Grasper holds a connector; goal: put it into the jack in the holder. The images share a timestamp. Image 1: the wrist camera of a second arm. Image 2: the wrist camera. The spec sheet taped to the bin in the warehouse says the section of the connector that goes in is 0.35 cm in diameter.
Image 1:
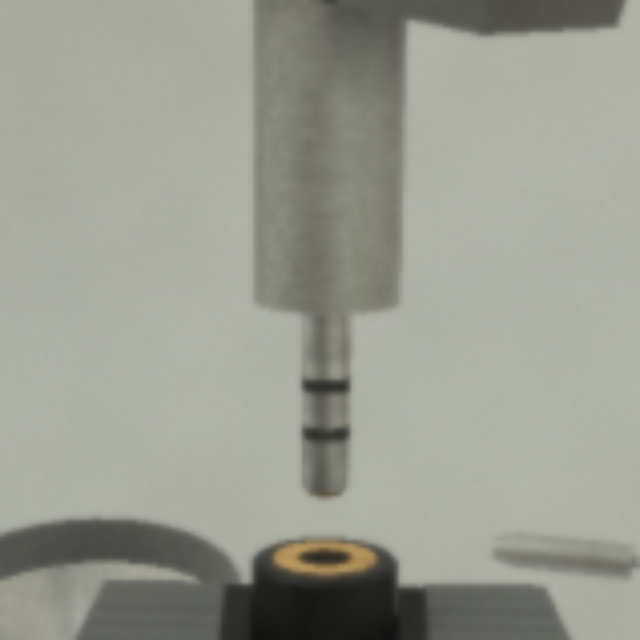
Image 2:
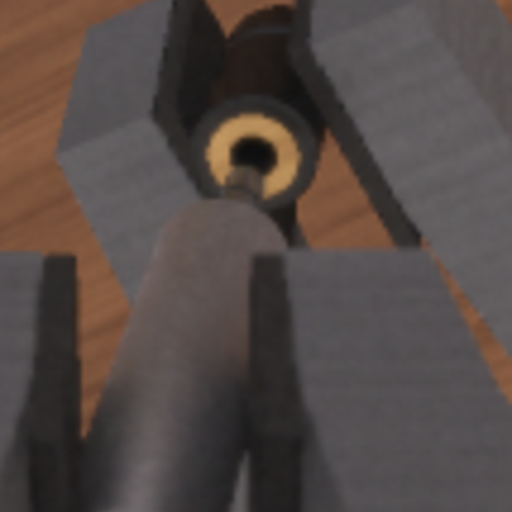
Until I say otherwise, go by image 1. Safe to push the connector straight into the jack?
Yes. It's lined up and straight, so push it straight in.
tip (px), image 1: [325, 492]
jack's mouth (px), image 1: [325, 557]
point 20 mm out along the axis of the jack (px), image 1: [328, 287]
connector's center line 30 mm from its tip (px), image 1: [329, 63]
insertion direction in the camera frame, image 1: [-0.01, 0.94, 0.35]
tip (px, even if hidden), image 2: [245, 182]
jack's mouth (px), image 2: [253, 157]
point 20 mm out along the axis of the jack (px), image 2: [220, 263]
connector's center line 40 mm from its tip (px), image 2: [168, 435]
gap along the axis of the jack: 5.0 mm
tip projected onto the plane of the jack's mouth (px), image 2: [253, 158]
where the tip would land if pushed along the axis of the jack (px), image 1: [324, 558]
